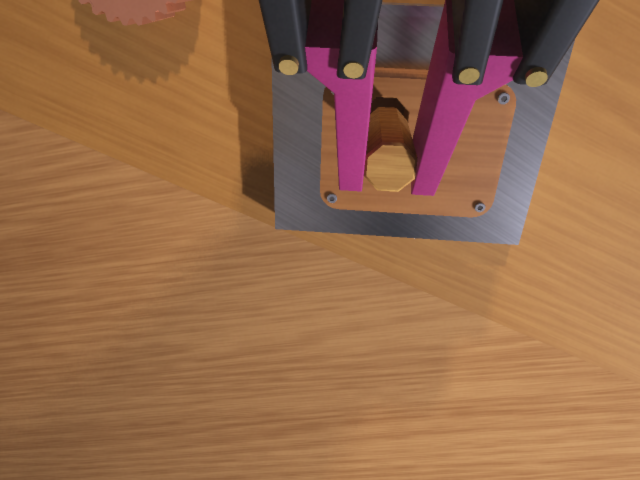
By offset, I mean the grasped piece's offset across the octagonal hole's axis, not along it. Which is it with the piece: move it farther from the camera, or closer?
Move it closer to the camera, 0.8 mm.
